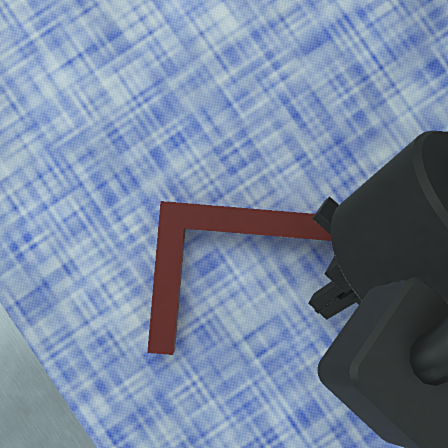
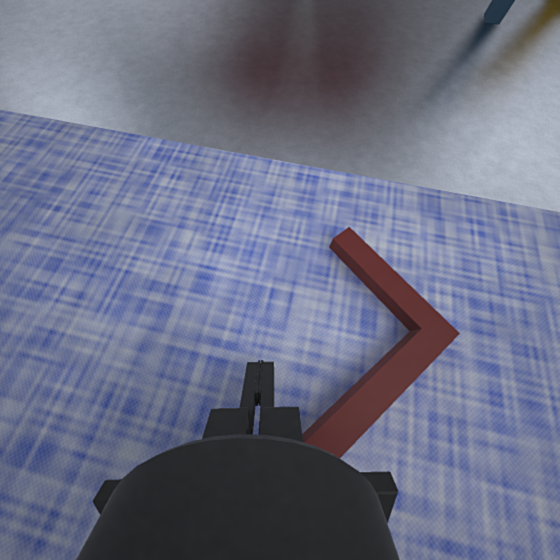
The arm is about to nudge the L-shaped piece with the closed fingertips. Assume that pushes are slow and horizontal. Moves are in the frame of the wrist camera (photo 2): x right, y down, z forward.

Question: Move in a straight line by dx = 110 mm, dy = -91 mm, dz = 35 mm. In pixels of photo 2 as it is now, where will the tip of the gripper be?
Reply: (410, 228)

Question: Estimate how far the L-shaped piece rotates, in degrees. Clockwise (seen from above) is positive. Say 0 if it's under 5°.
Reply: 24

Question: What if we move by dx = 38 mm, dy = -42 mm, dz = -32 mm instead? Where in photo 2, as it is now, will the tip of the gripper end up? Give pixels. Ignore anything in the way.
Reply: (339, 301)

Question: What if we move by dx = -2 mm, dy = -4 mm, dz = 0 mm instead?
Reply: (257, 360)
